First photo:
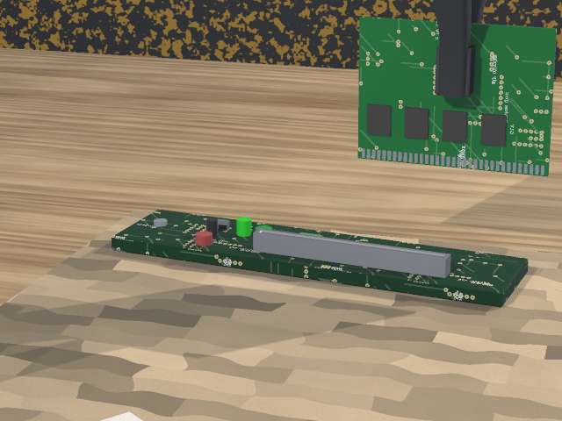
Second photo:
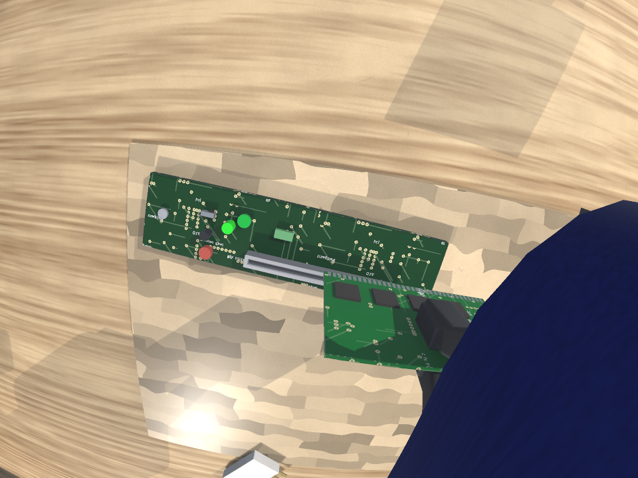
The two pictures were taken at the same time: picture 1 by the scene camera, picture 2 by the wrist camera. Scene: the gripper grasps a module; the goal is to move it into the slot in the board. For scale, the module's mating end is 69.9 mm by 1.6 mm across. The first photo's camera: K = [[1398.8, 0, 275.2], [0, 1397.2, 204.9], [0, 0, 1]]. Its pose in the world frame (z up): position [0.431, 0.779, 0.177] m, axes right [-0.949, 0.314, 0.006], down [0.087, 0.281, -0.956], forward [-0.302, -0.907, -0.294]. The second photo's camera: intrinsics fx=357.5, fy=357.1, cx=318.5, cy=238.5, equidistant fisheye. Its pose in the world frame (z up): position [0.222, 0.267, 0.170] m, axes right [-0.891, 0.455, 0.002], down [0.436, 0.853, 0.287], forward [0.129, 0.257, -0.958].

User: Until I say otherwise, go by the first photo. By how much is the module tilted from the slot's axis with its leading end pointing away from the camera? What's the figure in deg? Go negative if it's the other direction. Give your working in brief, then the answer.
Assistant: If it were straight, the module would be seen about 75° from end-on
It's seen about 73° from end-on
Its rear end leans 75 - 73 = 2° nearer to the camera, so its leading end points further from the camera
So: +2

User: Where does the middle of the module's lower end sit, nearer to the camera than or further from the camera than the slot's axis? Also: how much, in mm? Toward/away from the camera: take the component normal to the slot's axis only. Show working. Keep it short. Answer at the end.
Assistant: The first photo: leading end at x=451, y=166, slot at x=349, y=243
The second photo: leading end at x=408, y=287, slot at x=320, y=278
Let g be the gap along the axis, d the offset away from the first photo's camera, and s the offset to the right in the first photo
s ≈ 35.8 mm
In the first photo it looks 28.6 mm out along the axis: 0.95 g + 0.32 d - 0.01 s = 28.6
In the second photo it looks 4.6 mm out along the axis: 0.39 g - 0.92 d - 0.04 s = 4.6
Solving: g = 28.6 mm, d = 5.6 mm
So: Further, 5.6 mm

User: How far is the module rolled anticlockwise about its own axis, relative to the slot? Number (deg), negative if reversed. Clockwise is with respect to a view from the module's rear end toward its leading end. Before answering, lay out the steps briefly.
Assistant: Across its leading end, its midline runs from x=362, y=158 to x=544, y=175
Matched to the slot, that would run from x=363, y=157 to x=543, y=176
So it's rolled about 2° anticlockwise
So: +2

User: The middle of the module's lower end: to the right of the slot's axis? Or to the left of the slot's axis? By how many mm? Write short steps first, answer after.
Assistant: Leading end at x=451, y=166, slot at x=349, y=243
Gap along the axis ≈ 28.7 mm
Pushed straight in, it lands at x=447, y=241
Its miss has a component of 98.0 px to the right
Scale that way ≈ 2.74 px/mm
Offset = 98.0 / 2.74 = 35.8 mm
So: Right, 35.8 mm

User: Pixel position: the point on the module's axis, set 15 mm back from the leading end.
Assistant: x=452, y=126

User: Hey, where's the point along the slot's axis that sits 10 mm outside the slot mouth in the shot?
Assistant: x=350, y=217

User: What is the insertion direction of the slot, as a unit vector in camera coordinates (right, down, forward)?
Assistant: [-0.01, 0.96, 0.29]

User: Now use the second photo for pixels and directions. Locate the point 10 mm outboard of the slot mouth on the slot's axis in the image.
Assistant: x=320, y=287

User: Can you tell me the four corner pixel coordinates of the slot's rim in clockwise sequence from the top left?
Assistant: x=250, y=260, x=388, y=291, x=387, y=295, x=249, y=264

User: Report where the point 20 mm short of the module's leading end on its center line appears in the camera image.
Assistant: x=420, y=312

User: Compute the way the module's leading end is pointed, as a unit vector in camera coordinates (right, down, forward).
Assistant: [0.01, -0.32, 0.95]

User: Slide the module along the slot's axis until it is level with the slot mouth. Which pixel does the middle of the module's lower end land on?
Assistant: x=394, y=263
